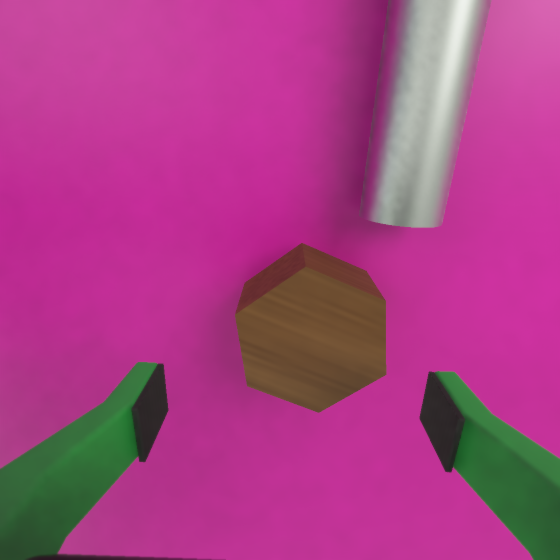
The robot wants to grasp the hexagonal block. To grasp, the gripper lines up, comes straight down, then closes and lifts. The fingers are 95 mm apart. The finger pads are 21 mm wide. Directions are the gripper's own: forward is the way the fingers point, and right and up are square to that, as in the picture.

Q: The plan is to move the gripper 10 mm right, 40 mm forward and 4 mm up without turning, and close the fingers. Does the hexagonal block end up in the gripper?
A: Yes

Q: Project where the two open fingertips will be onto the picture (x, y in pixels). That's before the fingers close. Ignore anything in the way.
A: (212, 326) and (414, 332)

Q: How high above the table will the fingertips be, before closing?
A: 22 mm

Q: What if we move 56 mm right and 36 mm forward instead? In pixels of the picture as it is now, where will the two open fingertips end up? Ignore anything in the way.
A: (310, 341) and (515, 347)

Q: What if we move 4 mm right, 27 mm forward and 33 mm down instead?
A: (198, 409) and (399, 416)

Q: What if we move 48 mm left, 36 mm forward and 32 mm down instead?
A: (99, 391) and (289, 397)

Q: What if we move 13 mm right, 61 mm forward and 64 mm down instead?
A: (229, 411) and (389, 416)
